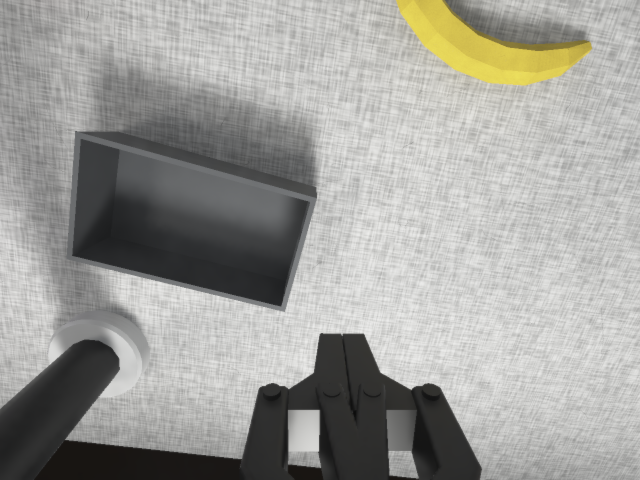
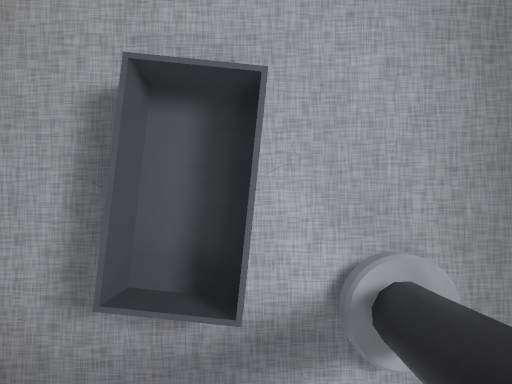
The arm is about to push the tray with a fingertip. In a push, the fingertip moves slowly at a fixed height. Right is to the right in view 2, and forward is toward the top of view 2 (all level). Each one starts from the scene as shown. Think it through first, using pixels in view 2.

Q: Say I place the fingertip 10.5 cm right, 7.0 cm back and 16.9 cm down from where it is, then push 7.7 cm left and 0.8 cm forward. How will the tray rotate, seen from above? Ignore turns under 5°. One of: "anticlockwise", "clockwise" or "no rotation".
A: Center of mass: (191, 189)
Path: (312, 143) to (206, 132)
Looking along the push, its line passes 4.2 cm right of the center of mass.
Pushing on the right turns it counterclockwise.
Answer: anticlockwise

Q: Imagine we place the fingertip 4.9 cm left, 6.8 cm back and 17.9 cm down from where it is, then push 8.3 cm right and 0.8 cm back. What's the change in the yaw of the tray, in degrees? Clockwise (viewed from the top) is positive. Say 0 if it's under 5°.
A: Center of mass: (191, 189)
Path: (104, 143) to (215, 154)
Looking along the push, its line passes 2.8 cm left of the center of mass.
Pushing on the left turns it clockwise.
Answer: 21

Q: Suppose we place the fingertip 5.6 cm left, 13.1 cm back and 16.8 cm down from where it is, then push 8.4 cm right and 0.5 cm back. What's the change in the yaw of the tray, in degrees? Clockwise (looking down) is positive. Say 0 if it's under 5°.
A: Center of mass: (191, 189)
Path: (86, 227) to (204, 234)
Looking along the push, its line passes 3.2 cm right of the center of mass.
Pushing on the right turns it counterclockwise.
Answer: -34

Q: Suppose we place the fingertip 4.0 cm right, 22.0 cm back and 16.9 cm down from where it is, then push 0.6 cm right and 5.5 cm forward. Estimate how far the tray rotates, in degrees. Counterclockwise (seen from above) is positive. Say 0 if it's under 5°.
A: Center of mass: (191, 189)
Path: (221, 353) to (229, 275)
Looking along the push, its line passes 3.6 cm right of the center of mass.
Pushing on the right turns it counterclockwise.
Answer: 10

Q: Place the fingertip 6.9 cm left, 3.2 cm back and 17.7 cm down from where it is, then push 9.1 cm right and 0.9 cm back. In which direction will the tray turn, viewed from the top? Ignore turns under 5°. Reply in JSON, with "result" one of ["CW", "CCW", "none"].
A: Center of mass: (191, 189)
Path: (77, 94) to (199, 106)
Looking along the push, its line passes 6.2 cm left of the center of mass.
Pushing on the left turns it clockwise.
Answer: {"result": "CW"}

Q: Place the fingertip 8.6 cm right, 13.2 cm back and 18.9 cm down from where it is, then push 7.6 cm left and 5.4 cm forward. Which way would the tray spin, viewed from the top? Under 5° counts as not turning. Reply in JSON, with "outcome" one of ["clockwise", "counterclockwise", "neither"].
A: Center of mass: (191, 189)
Path: (284, 227) to (186, 158)
Looking along the push, its line passes 1.7 cm right of the center of mass.
Pushing on the right turns it counterclockwise.
Answer: {"outcome": "counterclockwise"}

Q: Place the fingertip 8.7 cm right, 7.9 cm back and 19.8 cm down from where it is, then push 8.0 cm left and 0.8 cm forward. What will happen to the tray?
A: Center of mass: (191, 189)
Path: (283, 160) to (184, 150)
Looking along the push, its line passes 3.1 cm right of the center of mass.
Pushing on the right turns it counterclockwise.
Answer: It slides, and turns counterclockwise by about 30° (seen from above).
